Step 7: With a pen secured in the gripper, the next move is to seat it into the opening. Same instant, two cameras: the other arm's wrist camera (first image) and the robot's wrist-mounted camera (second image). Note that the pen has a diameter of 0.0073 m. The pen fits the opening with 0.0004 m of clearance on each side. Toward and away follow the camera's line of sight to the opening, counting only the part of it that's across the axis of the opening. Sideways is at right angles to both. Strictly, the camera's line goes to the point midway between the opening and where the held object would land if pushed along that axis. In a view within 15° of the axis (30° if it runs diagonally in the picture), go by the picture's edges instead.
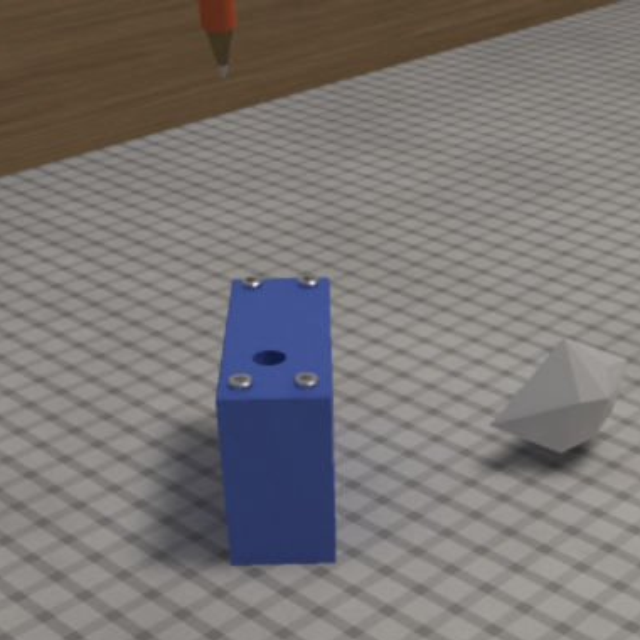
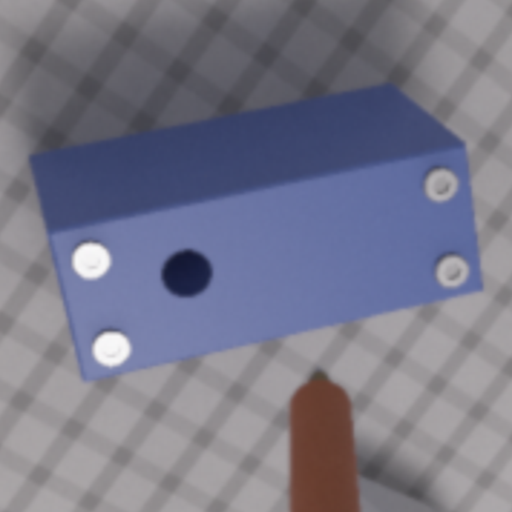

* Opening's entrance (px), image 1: (269, 357)
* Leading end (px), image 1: (223, 76)
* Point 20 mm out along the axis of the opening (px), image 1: (264, 277)
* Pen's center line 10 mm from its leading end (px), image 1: (219, 29)
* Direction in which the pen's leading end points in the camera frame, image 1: [0.00, 0.65, 0.76]
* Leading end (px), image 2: (318, 369)
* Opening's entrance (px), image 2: (186, 273)
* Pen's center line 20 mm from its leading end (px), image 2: (321, 442)
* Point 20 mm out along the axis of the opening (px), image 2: (207, 316)
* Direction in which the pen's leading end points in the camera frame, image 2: [-0.07, -0.42, 0.91]
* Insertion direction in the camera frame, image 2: [-0.27, -0.38, 0.88]
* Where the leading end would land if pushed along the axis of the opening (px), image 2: (231, 225)
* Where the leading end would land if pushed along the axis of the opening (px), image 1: (244, 342)

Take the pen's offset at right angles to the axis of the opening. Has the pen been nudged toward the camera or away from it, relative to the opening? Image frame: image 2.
Toward it

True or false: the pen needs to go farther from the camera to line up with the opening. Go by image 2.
True

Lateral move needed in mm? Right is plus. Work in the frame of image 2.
-10 mm

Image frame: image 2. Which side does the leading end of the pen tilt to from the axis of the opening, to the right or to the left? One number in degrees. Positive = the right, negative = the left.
11

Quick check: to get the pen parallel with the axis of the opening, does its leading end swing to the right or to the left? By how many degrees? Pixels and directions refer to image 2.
11° left
